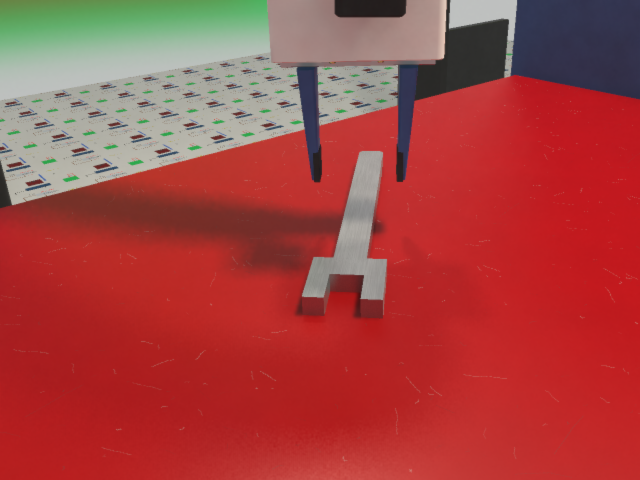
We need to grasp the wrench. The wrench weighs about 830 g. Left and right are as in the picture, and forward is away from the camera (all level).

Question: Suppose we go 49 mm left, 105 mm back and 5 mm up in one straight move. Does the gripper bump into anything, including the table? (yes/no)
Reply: no
